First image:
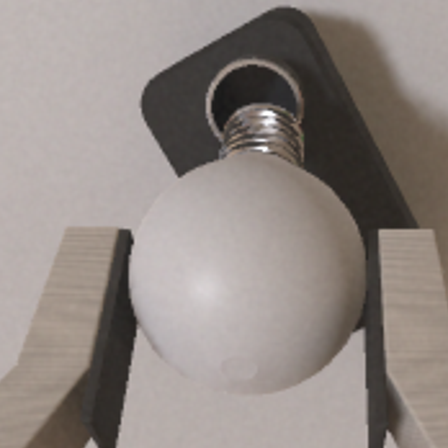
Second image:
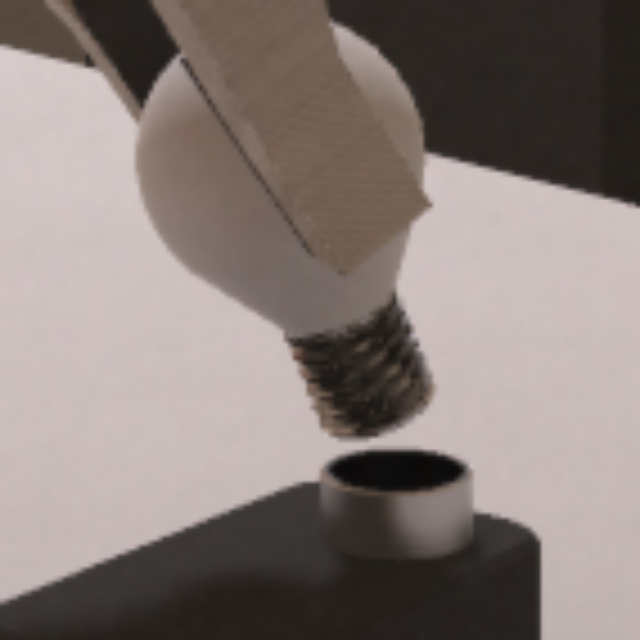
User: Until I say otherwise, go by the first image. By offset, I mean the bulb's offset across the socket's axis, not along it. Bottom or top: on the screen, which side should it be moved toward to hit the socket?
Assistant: top

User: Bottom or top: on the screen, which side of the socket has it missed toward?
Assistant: bottom

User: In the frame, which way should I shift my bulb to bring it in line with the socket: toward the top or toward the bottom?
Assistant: top

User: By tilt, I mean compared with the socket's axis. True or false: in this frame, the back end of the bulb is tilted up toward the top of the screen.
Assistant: False

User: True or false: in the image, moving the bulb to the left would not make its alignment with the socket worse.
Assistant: True

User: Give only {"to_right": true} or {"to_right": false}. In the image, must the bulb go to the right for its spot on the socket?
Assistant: {"to_right": false}

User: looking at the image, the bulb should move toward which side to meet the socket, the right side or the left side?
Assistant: the left side

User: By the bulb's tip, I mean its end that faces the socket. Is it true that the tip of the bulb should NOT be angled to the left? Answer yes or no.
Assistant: yes
